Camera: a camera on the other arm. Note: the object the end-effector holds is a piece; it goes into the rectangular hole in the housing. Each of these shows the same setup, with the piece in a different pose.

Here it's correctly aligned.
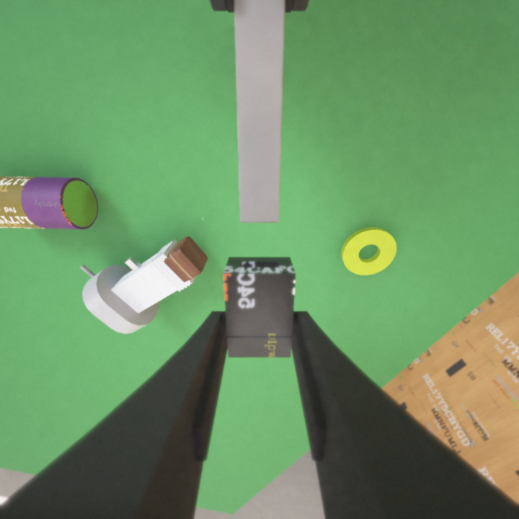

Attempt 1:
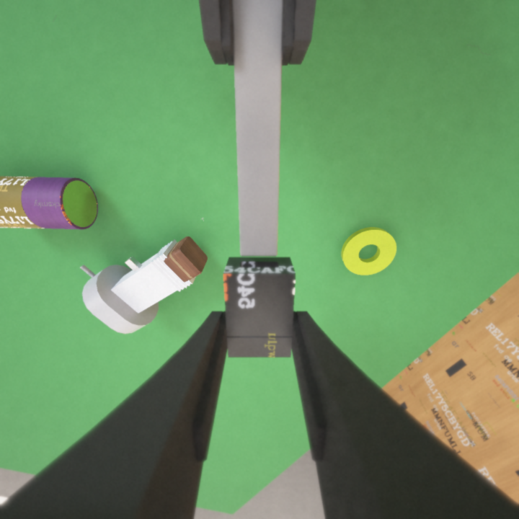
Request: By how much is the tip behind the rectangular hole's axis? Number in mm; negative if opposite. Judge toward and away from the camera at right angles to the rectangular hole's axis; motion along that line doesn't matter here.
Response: 0
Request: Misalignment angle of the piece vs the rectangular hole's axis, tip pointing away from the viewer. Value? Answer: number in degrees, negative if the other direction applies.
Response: 0

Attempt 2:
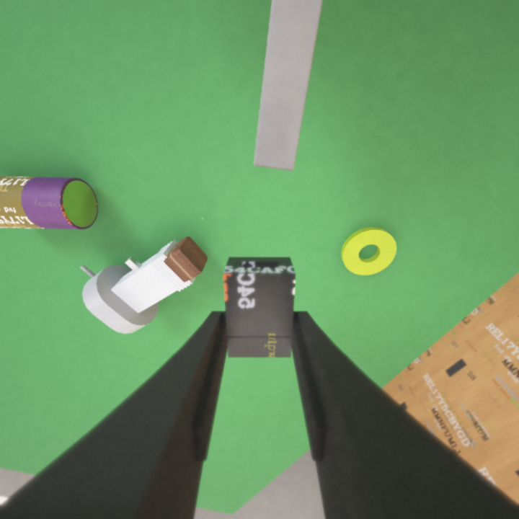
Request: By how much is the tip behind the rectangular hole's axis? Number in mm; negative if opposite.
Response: 2
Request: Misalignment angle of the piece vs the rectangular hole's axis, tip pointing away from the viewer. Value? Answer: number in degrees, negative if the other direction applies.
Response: 2
